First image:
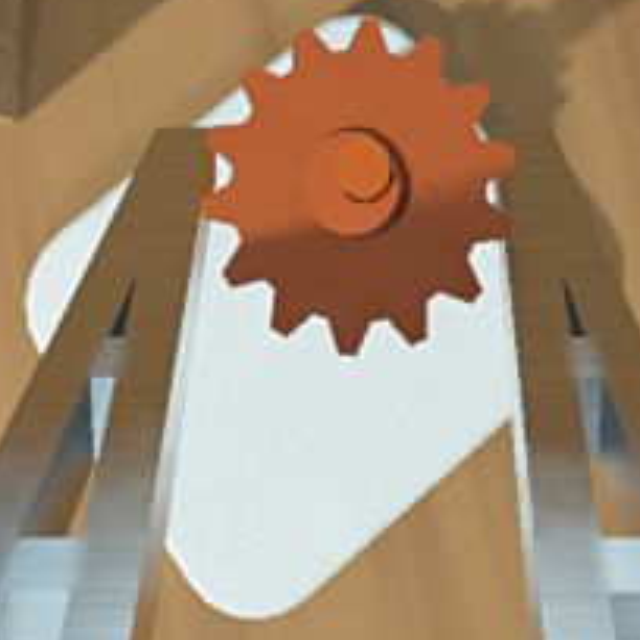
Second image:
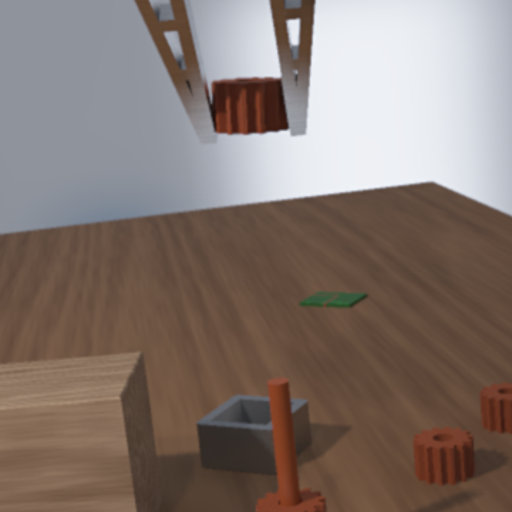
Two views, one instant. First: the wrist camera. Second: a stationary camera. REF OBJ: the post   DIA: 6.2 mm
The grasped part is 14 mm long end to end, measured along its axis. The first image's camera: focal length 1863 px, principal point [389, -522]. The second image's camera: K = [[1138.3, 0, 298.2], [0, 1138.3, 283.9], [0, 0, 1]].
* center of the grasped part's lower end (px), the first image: [351, 182]
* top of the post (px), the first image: [361, 167]
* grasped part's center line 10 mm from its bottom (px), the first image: [357, 182]
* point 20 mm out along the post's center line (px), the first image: [359, 162]
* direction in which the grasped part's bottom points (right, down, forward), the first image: [-0.06, 0.35, 0.93]
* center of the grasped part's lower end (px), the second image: [251, 130]
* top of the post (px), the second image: [278, 381]
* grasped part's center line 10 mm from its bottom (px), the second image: [250, 93]
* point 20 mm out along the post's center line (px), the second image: [271, 315]
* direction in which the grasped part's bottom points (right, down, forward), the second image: [0.04, 0.97, 0.25]
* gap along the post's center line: 74 mm
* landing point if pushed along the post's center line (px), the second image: [278, 384]
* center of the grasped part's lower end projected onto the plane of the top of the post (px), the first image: [363, 193]
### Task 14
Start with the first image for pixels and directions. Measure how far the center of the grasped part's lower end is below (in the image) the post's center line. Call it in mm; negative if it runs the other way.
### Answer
3
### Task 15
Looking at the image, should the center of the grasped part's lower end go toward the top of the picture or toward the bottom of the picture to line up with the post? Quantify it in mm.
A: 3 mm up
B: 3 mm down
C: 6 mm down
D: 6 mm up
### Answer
A
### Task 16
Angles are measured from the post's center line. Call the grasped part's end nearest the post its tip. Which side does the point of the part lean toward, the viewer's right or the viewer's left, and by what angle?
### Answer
The viewer's left, 3.3°
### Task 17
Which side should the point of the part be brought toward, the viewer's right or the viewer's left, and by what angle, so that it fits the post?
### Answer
The viewer's right, 3.3°
